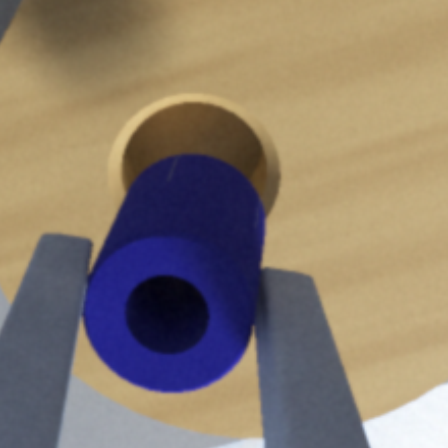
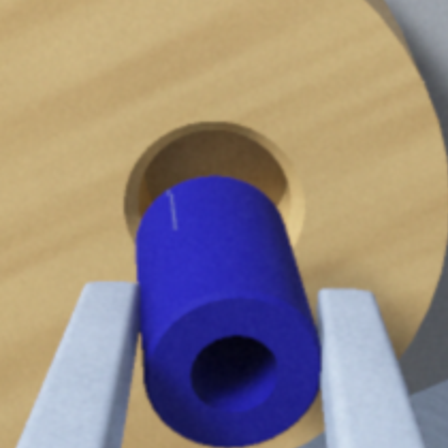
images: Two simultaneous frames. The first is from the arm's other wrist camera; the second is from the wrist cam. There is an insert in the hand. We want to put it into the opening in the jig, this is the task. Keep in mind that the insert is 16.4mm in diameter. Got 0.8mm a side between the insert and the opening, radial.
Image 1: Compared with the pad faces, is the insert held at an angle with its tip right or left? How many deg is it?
6 degrees right

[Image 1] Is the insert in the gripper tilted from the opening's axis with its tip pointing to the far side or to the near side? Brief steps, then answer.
Tip at (192,223)
20 mm back along its center line: (173,292)
If it were straight, that would be at (192,307)
The difference has a component of 13.6 px to the near side
At about 9.32 px/mm, that's 13.6 / 9.32 = 1.5 mm
Its tail end leans asin(1.5 / 20) = 4° that way, so its tip points to the far side
So: far side

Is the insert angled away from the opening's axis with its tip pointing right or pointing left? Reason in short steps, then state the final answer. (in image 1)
Tip at (192,223)
20 mm back along its center line: (173,292)
If it were straight, that would be at (192,307)
The difference has a component of 19.7 px left
At about 10.29 px/mm, that's 19.7 / 10.29 = 1.9 mm
Its tail end leans asin(1.9 / 20) = 5° that way, so its tip points right
So: right

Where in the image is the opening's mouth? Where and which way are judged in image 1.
(194,175)

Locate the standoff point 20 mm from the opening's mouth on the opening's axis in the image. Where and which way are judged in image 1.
(194,245)

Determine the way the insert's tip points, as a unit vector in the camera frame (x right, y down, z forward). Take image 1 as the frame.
[0.11, -0.22, 0.97]

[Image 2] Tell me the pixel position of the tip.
(211,246)

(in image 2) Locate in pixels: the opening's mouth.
(214,207)

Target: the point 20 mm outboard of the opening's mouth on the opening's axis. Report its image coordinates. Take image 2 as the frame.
(209,280)

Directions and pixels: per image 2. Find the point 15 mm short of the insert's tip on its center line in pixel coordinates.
(224,316)

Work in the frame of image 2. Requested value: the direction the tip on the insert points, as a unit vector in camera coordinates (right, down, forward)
[-0.09, -0.34, 0.94]

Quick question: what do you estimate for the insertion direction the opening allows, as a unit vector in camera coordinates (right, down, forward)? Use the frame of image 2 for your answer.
[0.02, -0.29, 0.96]

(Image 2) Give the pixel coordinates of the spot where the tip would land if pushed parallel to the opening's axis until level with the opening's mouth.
(214,201)

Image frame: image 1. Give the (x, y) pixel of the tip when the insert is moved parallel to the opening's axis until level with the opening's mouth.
(192,180)

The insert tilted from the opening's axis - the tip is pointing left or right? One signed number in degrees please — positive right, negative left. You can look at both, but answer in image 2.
-6
